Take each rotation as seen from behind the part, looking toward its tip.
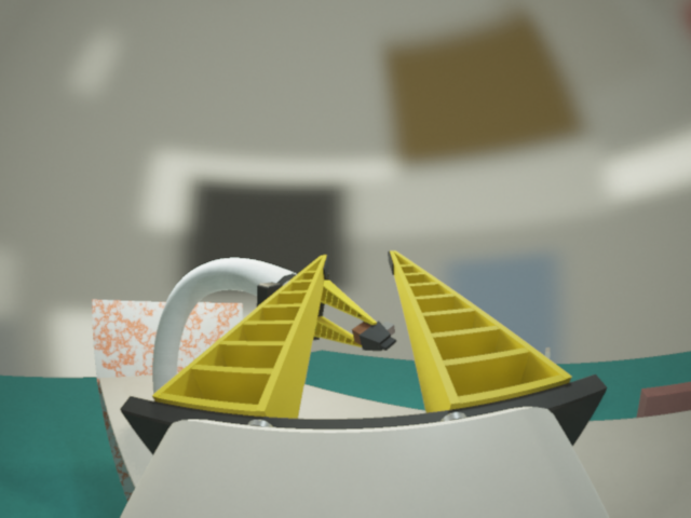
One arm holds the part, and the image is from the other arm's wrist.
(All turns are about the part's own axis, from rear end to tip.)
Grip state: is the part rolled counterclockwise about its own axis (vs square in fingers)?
No
